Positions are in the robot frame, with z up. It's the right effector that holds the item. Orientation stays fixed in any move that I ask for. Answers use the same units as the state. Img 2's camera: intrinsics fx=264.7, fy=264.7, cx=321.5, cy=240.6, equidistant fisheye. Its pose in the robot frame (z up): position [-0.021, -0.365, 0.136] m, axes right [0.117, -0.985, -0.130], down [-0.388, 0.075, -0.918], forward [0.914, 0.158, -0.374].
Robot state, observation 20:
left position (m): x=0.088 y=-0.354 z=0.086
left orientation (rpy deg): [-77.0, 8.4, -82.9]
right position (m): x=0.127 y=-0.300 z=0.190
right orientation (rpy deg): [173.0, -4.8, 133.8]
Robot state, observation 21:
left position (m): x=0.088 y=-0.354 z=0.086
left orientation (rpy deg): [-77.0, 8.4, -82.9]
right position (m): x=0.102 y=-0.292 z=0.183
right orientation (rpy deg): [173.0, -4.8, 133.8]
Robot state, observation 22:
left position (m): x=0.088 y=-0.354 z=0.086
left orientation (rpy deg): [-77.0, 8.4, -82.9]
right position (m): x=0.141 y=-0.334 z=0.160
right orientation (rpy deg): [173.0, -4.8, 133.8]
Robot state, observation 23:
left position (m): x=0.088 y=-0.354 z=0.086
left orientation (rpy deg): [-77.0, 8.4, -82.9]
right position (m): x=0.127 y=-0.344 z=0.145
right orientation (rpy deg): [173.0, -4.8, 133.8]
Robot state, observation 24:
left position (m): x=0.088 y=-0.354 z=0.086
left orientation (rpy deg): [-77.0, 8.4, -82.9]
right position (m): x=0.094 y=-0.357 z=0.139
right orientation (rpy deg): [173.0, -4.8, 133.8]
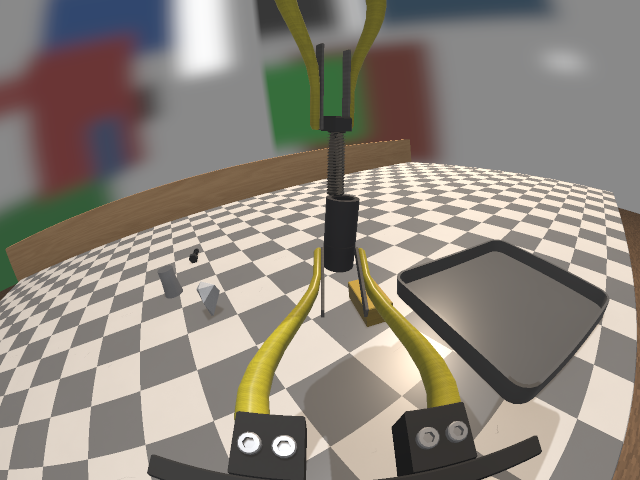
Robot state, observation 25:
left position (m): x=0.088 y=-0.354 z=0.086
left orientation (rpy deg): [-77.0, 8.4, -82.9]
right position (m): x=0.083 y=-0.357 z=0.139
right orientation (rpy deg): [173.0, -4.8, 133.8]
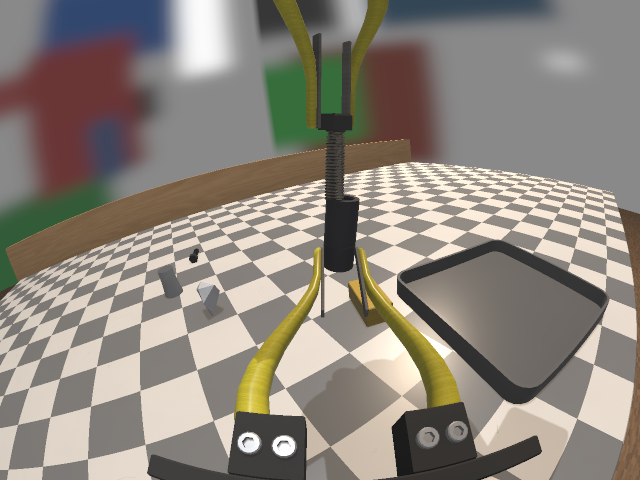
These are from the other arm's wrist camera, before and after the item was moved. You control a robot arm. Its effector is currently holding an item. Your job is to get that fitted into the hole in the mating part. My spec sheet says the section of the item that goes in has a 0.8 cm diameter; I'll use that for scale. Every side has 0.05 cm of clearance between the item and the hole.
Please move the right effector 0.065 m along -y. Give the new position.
x=0.083 y=-0.422 z=0.139
